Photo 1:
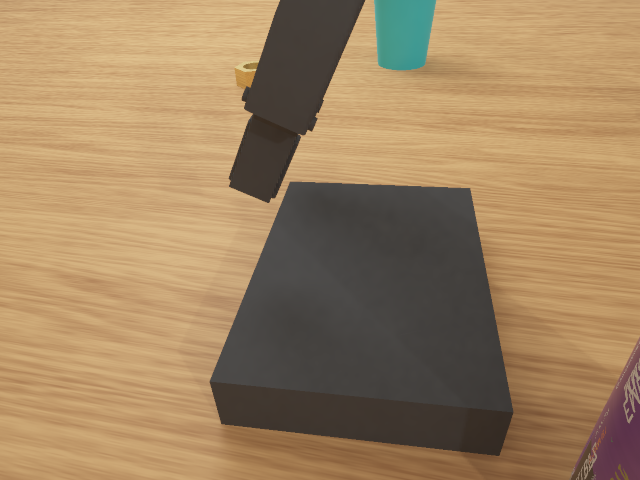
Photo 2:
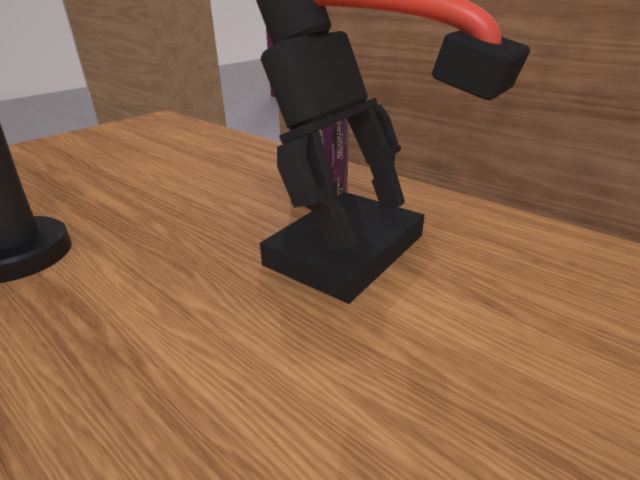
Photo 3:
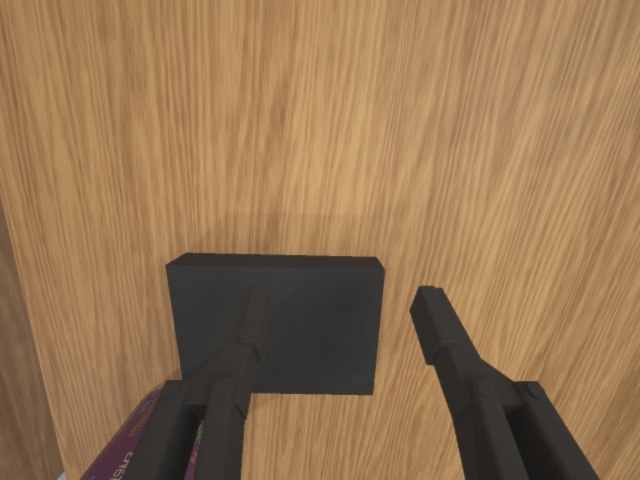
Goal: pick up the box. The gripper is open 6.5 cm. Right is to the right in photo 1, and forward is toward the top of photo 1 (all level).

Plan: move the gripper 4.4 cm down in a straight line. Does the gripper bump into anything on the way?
Yes.
